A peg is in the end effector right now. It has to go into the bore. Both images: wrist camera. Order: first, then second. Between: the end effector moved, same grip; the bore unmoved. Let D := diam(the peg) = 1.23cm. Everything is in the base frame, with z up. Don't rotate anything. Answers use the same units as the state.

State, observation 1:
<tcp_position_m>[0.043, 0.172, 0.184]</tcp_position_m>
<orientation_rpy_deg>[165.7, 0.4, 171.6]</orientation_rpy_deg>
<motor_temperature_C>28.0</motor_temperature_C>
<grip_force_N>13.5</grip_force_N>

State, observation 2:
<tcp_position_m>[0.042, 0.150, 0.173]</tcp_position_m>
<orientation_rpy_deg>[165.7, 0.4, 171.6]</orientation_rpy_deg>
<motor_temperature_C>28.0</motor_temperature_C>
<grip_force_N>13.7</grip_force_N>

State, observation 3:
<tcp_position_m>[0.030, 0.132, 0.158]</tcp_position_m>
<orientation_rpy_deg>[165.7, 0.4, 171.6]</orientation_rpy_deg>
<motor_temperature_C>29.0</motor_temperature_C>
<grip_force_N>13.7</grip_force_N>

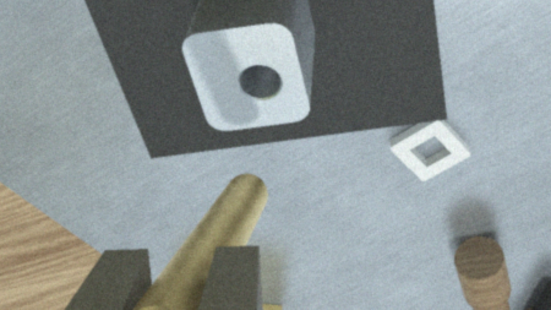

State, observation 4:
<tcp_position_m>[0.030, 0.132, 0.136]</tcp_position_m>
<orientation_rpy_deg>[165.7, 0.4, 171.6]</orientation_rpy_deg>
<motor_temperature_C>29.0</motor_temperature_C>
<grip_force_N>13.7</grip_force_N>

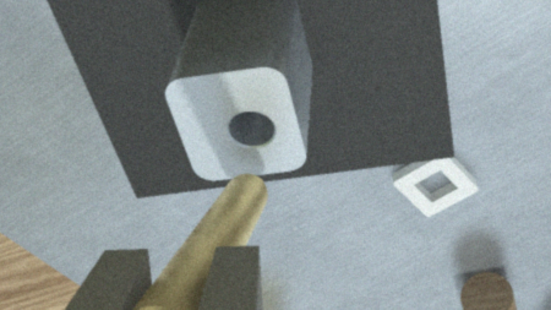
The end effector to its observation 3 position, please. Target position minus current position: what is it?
[0.000, 0.000, 0.022]
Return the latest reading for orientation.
[165.7, 0.4, 171.6]
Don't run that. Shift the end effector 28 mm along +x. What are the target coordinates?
[0.058, 0.132, 0.136]
